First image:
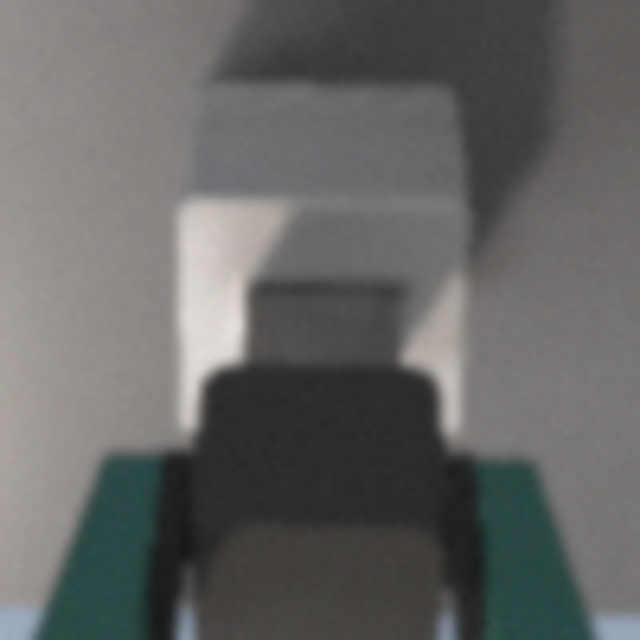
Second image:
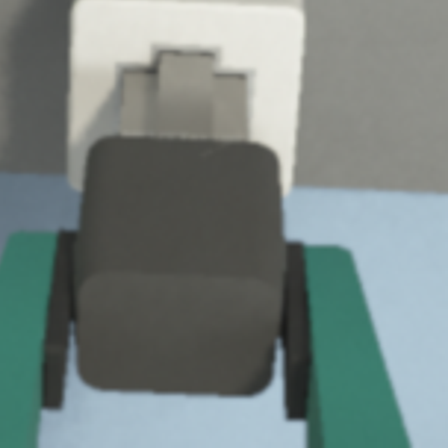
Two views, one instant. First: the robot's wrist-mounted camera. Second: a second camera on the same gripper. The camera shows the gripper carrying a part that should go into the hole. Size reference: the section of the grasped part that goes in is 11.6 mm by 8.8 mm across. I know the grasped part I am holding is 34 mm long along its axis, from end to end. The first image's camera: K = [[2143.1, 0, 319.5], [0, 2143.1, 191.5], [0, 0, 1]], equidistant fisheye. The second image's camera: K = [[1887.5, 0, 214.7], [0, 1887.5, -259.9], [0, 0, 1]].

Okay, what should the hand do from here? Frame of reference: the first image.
It's lined up and straight, so slide it straight in.
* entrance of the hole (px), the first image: [322, 325]
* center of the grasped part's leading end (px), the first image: [321, 326]
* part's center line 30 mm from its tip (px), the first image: [317, 561]
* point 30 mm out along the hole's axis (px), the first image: [319, 559]
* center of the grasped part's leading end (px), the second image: [184, 103]
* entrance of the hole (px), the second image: [183, 102]
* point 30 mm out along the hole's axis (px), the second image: [177, 301]
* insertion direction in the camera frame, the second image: [0.00, -0.35, 0.94]
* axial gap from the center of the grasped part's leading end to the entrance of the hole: 0.2 mm
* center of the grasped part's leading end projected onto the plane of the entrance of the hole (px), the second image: [184, 102]
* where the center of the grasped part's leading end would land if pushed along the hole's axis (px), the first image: [321, 325]
